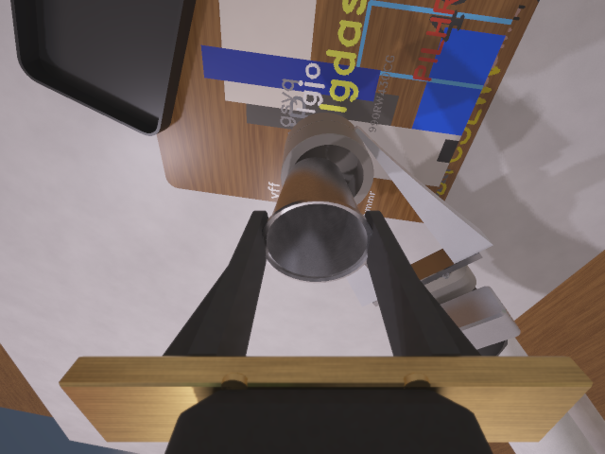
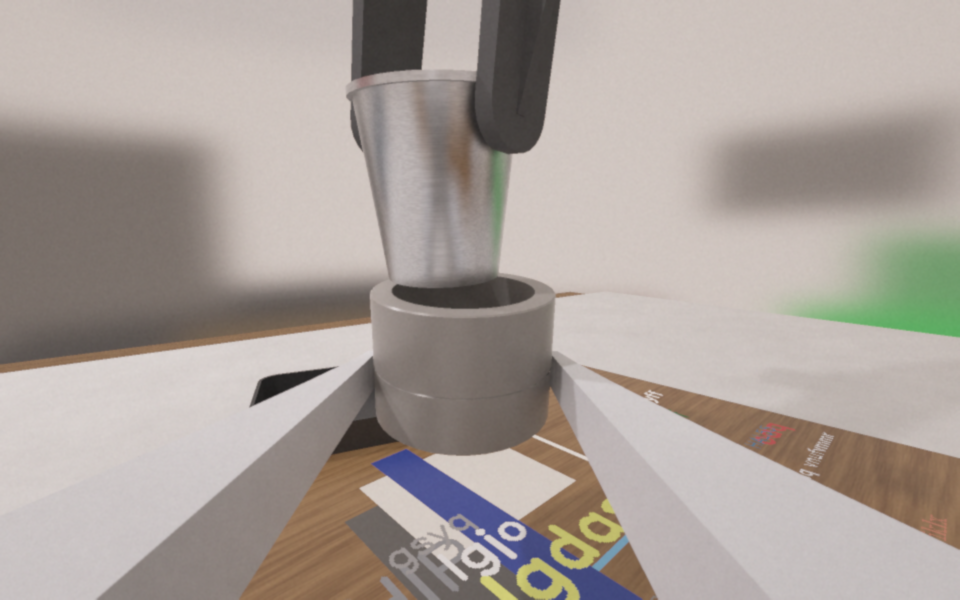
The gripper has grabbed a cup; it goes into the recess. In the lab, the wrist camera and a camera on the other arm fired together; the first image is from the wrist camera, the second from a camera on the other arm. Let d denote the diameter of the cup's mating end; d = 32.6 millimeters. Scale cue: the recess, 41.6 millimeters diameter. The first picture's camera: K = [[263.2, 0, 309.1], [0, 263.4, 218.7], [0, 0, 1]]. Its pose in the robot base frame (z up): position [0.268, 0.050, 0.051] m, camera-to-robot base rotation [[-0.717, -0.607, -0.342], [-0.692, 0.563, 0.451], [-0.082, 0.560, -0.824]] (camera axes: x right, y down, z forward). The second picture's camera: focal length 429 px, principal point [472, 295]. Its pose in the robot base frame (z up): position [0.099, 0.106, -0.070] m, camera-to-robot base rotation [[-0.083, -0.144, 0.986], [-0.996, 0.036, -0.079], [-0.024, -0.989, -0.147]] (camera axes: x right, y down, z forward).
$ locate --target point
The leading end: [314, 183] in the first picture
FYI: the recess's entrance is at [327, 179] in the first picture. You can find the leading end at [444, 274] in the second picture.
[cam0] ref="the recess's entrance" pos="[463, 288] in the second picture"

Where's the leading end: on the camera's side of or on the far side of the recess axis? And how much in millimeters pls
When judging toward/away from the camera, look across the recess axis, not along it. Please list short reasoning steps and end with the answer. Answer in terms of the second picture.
The second picture: leading end at [444, 274], recess at [463, 288]
The first picture: leading end at [314, 183], recess at [327, 179]
Let g be the gap along the axis, d the offset away from the second picture's camera, and s the offset to the right in the second picture
s ≈ -5.7 mm
In the second picture it looks 4.2 mm out along the axis: 0.97 g + 0.24 d + 0.01 s = 4.2
In the first picture it looks 1.2 mm out along the axis: 0.49 g - 0.72 d - 0.48 s = 1.2
Solving: g = 3.3 mm, d = 4.4 mm
=> 4.4 mm to the far side

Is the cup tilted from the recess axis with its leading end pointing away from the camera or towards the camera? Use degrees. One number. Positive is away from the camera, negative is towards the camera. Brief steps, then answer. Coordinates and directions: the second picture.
Leading end at [444, 274]
50 mm back along its center line: [436, 92]
If it were straight, that would be at [443, 92]
The difference has a component of 0.2 px towards the camera
At about 0.74 px/mm, that's 0.2 / 0.74 = 0.3 mm
Its tail end leans asin(0.3 / 50) = 0° that way
=> 0

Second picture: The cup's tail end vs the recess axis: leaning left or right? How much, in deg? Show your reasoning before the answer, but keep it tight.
Leading end at [444, 274]
50 mm back along its center line: [436, 92]
If it were straight, that would be at [443, 92]
The difference has a component of 6.5 px left
At about 3.72 px/mm, that's 6.5 / 3.72 = 1.7 mm
Its tail end leans asin(1.7 / 50) = 2° that way, so its leading end points right
=> 2° left

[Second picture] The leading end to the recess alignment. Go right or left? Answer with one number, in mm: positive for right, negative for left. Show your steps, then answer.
Leading end at [444, 274], recess at [463, 288]
Gap along the axis ≈ 3.3 mm
Pushed straight in, it lands at [444, 285]
Its miss has a component of 19.3 px left
Scale that way ≈ 3.37 px/mm
Offset = 19.3 / 3.37 = 5.7 mm
=> 5.7
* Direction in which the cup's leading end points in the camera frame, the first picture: [0.00, -0.63, 0.77]
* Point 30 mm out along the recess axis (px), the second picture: [464, 182]
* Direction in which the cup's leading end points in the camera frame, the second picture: [0.02, 0.96, 0.26]
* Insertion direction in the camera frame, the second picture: [-0.01, 0.97, 0.26]
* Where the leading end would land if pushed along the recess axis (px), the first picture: [314, 180]
